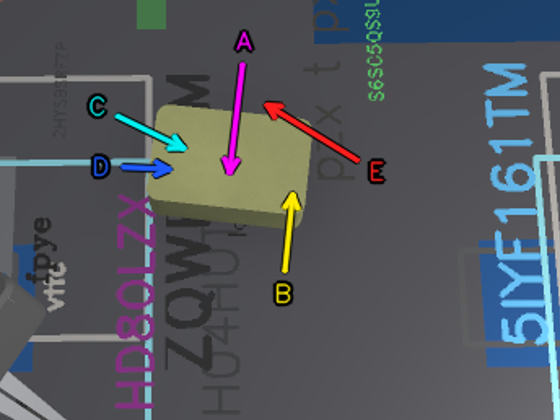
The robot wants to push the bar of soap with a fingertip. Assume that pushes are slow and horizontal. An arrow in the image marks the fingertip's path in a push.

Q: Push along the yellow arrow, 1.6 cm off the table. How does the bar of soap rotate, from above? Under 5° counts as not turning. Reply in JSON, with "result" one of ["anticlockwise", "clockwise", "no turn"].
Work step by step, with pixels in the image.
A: The push goes from (284, 270) to (292, 194).
In the image, it goes mostly up.
The center of mass is at (230, 167).
The push's line passes right of the center of mass.
Pushing up, right of the center of mass, turns it counterclockwise.
Answer: {"result": "anticlockwise"}
